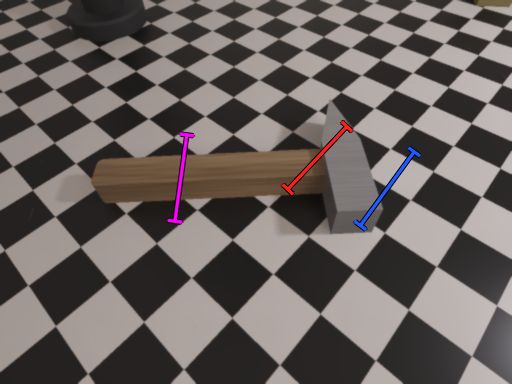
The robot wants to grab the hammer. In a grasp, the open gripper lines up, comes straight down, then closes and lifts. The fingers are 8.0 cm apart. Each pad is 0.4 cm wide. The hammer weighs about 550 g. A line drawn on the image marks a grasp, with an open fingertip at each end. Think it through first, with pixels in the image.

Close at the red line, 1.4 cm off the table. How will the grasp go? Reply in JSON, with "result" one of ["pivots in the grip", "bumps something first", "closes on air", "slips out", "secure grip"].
Open fingertips: (287, 189) and (346, 126)
Way in: clear.
The fingers overlap it by 1.4 cm from their tips.
They meet a corner or a slope.
That's too steep for friction to hold.
Answer: {"result": "slips out"}
